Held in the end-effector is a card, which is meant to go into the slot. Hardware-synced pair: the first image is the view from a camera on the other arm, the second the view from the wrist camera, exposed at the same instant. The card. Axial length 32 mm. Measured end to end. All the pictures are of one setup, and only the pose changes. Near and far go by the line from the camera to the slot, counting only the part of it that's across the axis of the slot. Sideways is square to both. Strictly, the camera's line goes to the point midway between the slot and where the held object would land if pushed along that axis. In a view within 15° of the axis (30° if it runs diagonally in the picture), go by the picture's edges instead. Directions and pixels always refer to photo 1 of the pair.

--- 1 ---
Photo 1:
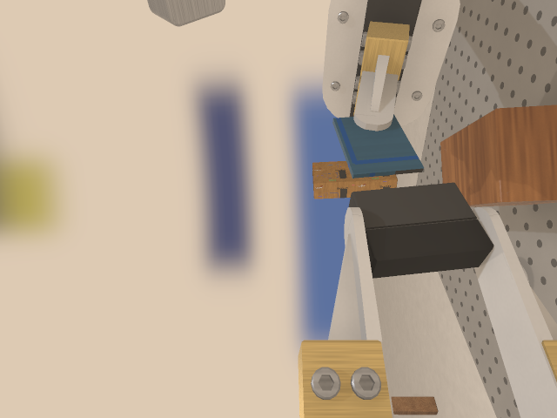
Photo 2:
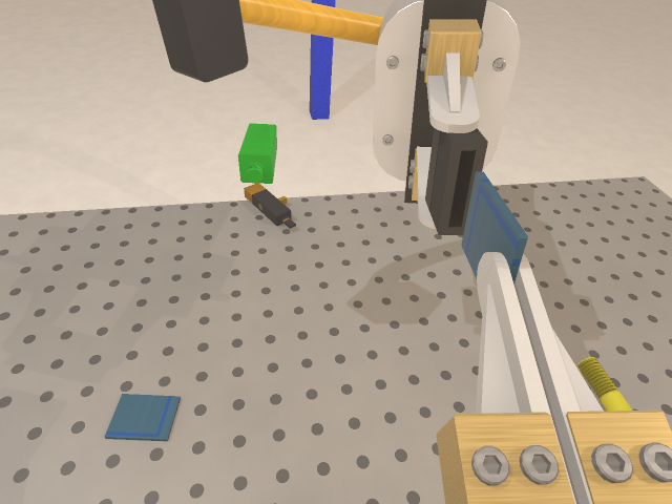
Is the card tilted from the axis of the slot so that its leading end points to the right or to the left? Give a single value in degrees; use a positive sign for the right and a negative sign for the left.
0
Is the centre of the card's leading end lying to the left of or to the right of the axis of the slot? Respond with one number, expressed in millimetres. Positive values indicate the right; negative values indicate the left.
0.0
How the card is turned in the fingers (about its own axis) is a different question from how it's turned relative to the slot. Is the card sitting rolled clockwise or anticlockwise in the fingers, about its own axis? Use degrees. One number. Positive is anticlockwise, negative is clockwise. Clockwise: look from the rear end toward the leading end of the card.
0
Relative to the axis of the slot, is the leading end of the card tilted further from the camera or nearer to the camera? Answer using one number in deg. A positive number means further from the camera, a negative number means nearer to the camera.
0
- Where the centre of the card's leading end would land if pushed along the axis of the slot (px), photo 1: [400, 198]
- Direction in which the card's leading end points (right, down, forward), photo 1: [0.11, 0.75, -0.66]
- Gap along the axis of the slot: 11.6 mm

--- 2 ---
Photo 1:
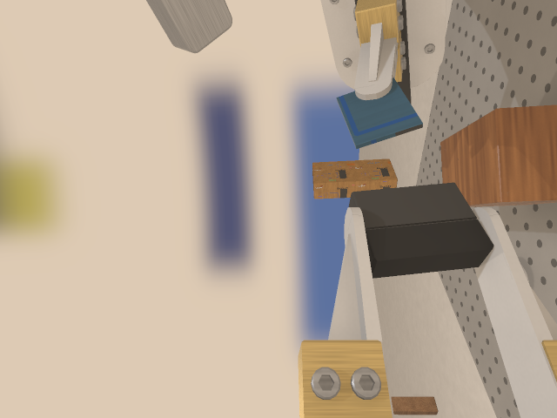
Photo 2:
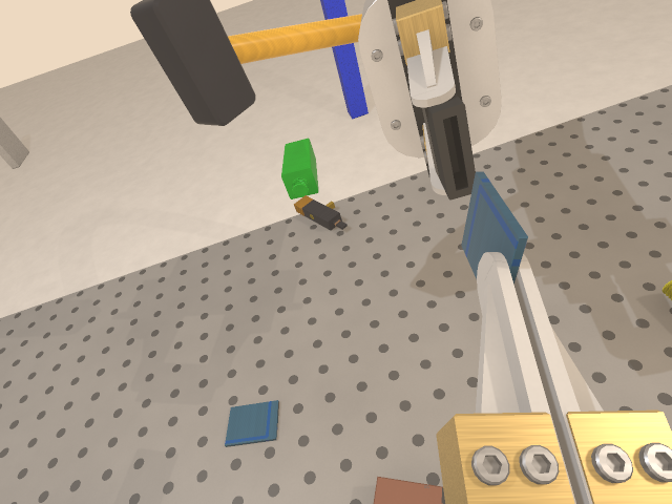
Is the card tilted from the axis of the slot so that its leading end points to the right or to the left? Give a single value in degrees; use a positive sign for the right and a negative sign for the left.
0
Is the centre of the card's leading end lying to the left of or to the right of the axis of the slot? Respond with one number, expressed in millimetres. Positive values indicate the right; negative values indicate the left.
5.4
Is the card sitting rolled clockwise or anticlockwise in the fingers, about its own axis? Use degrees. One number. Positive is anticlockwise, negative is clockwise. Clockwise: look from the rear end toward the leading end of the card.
0
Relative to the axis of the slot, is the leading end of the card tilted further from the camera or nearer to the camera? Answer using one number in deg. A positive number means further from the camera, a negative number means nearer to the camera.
0
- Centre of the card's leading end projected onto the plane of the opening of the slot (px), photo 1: [416, 190]
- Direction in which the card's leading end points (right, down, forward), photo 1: [0.11, 0.75, -0.66]
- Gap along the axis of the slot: 27.0 mm

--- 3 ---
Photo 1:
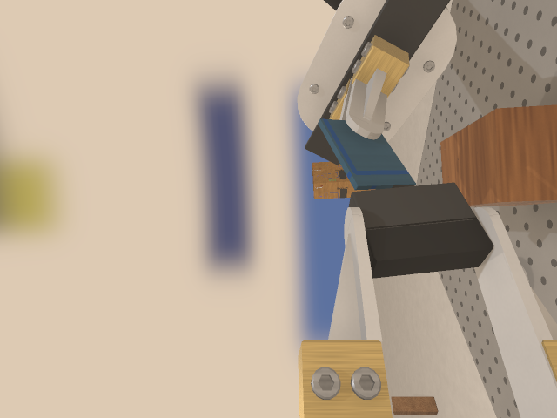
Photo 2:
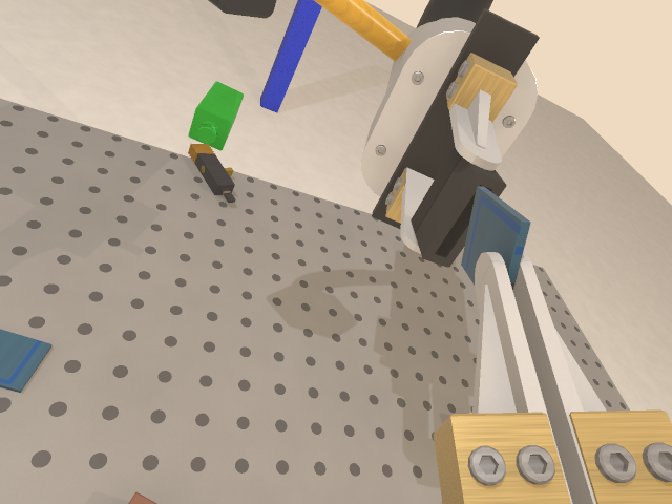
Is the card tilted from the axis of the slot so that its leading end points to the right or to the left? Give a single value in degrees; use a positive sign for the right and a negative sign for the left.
7
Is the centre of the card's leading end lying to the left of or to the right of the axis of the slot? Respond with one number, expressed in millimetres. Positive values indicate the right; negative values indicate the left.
-2.2
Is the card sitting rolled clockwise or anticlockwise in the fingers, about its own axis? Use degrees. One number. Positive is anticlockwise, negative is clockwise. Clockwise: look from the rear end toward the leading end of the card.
-5
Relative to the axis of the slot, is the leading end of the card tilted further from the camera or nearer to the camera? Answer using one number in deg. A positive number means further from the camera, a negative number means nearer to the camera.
11
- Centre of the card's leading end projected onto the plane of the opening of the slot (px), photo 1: [392, 199]
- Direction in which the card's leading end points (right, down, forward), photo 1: [0.30, 0.78, -0.55]
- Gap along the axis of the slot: 5.5 mm

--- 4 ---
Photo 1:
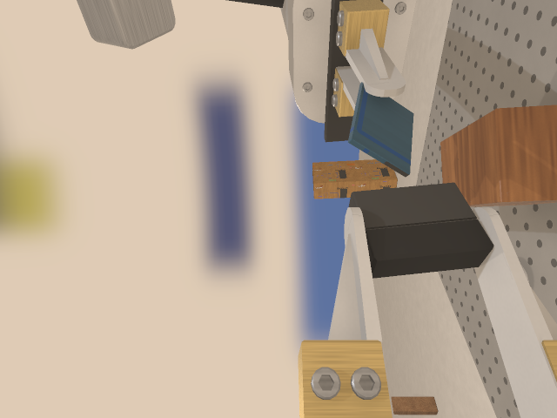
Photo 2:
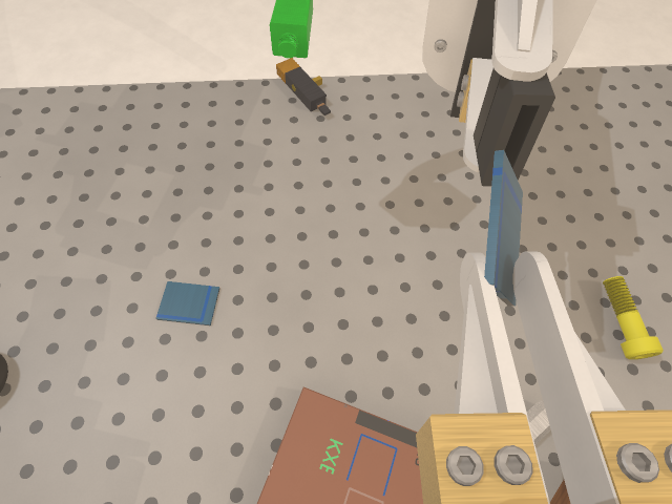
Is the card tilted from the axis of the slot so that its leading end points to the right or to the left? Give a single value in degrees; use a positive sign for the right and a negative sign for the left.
-21
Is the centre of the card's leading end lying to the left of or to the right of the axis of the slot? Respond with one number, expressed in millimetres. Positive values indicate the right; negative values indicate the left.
-0.7
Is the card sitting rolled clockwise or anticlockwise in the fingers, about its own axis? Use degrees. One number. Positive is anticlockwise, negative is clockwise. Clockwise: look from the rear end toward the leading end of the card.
32
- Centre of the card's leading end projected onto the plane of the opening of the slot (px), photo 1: [393, 189]
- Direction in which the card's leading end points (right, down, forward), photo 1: [-0.25, 0.79, -0.56]
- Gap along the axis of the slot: 14.1 mm

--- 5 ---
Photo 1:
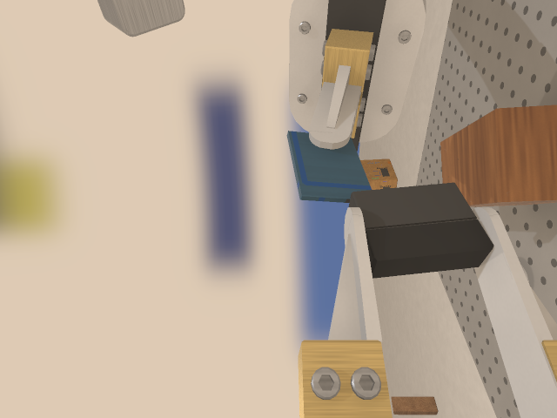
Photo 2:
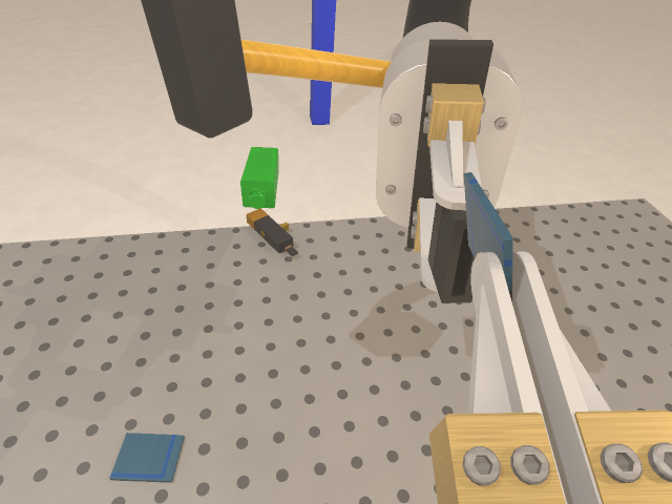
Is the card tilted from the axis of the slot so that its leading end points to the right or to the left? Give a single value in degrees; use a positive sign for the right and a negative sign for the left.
0
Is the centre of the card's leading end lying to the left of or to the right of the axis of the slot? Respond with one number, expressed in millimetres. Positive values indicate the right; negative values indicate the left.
-17.3
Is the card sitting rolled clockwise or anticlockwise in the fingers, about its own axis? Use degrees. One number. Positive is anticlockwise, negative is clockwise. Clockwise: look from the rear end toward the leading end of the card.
13
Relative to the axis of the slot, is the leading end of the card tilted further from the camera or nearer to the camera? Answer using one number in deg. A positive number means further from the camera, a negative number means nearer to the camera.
0
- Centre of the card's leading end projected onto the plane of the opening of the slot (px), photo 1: [338, 200]
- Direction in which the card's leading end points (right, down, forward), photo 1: [0.11, 0.75, -0.66]
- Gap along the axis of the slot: 0.1 mm

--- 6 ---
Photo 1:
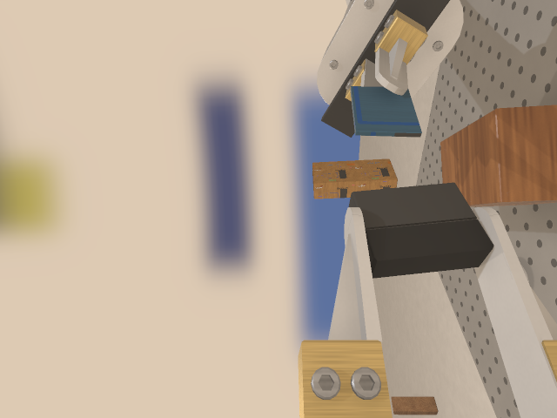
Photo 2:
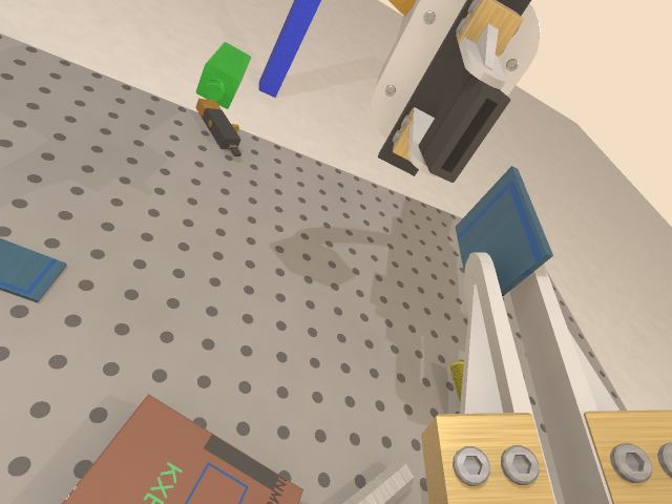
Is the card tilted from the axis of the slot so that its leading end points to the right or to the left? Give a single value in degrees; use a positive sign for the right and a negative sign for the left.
-9
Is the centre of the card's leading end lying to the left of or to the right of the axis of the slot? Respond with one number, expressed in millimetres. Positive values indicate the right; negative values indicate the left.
5.6
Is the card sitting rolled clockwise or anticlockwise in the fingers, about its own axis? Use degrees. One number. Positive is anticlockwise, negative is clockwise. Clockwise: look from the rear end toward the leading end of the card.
-26
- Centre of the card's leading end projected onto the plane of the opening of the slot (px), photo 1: [420, 196]
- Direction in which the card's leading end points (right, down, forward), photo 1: [-0.07, 0.75, -0.66]
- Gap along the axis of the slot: 31.8 mm
